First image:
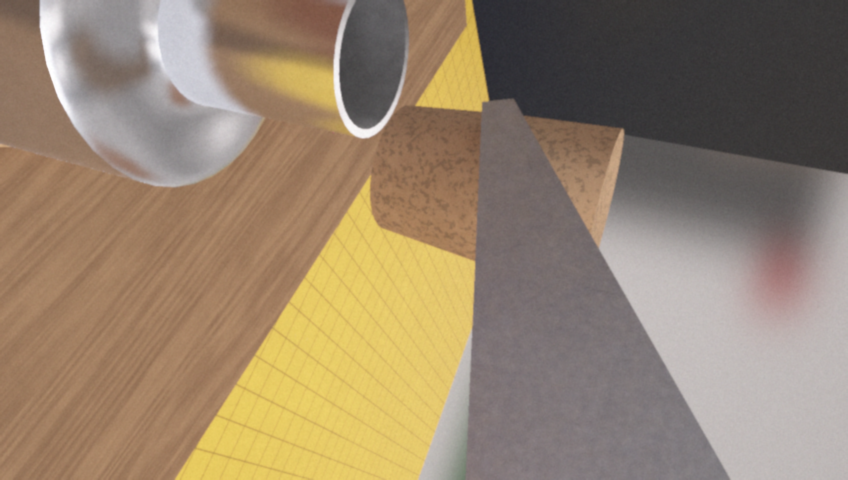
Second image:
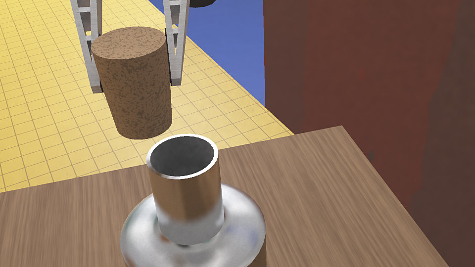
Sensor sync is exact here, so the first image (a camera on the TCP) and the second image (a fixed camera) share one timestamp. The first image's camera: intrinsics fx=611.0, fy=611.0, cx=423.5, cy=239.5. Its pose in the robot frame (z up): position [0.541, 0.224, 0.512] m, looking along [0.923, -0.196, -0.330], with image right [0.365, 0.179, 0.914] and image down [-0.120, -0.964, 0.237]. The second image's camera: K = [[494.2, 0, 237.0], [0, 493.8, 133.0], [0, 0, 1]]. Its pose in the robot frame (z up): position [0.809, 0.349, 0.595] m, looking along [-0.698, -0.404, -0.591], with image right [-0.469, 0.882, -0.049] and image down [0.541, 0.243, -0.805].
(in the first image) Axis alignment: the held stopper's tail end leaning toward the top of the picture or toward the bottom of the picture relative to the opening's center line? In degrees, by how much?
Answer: 0 deg
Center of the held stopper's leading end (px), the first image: (399, 168)
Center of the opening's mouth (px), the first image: (375, 58)
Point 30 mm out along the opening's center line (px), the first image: (508, 79)
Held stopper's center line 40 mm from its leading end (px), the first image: (587, 209)
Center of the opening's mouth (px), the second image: (182, 155)
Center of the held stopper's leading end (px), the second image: (144, 123)
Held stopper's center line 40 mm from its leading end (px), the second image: (129, 47)
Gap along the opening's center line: 10.9 mm
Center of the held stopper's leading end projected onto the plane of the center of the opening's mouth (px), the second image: (148, 141)
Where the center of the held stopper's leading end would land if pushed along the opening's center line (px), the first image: (354, 158)
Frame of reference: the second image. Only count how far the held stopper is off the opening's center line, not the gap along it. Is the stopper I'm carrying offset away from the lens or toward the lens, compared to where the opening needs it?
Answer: It's offset away from the lens.
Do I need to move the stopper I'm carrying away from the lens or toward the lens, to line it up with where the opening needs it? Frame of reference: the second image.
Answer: I need to move it toward the lens.
